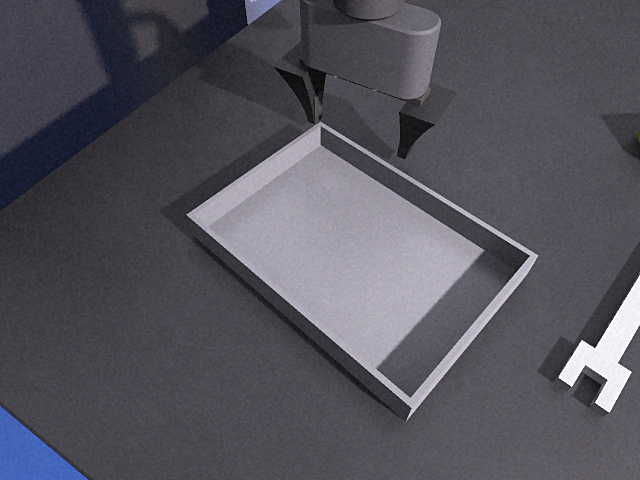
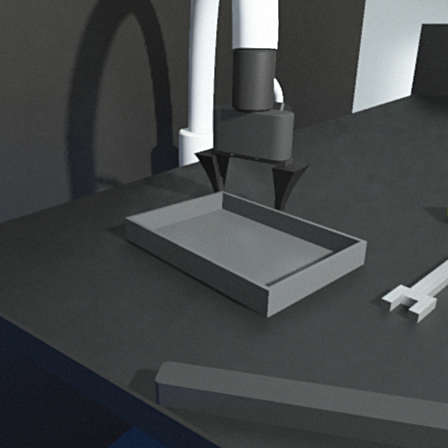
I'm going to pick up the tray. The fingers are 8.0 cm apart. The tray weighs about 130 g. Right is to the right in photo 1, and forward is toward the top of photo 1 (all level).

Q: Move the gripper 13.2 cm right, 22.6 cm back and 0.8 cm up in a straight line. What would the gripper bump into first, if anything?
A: The tray
